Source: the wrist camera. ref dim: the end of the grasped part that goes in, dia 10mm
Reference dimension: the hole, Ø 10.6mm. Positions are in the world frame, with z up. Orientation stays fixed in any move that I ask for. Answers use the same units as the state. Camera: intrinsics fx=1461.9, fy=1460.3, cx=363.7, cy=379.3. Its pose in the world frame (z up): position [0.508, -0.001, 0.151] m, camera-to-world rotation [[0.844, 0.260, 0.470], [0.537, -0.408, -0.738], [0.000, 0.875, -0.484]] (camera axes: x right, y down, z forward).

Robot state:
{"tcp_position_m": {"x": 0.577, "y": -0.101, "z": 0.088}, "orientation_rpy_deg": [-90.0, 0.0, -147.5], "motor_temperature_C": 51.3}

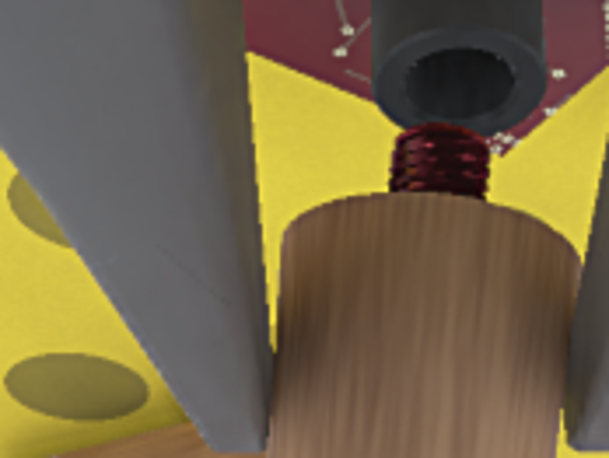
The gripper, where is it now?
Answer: {"x": 0.577, "y": -0.101, "z": 0.088}
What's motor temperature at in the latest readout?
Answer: 51.3 C
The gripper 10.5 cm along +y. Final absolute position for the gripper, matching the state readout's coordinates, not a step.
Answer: {"x": 0.577, "y": 0.004, "z": 0.088}
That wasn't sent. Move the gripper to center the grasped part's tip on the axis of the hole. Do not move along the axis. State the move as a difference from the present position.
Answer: {"x": -0.001, "y": 0.004, "z": 0.000}
